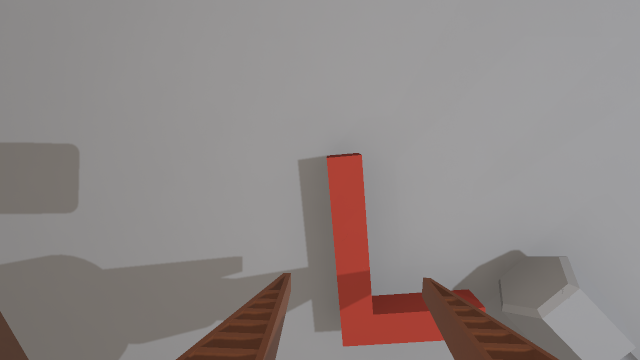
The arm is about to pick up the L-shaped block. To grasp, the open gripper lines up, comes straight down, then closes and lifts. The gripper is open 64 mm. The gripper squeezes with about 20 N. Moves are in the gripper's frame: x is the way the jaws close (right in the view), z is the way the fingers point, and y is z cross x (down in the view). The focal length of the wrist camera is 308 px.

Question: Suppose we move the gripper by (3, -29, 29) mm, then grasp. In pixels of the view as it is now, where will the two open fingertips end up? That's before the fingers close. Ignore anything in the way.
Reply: (303, 210) and (416, 214)

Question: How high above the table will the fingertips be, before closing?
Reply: 11 mm

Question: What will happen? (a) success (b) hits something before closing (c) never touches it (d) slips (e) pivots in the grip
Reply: a
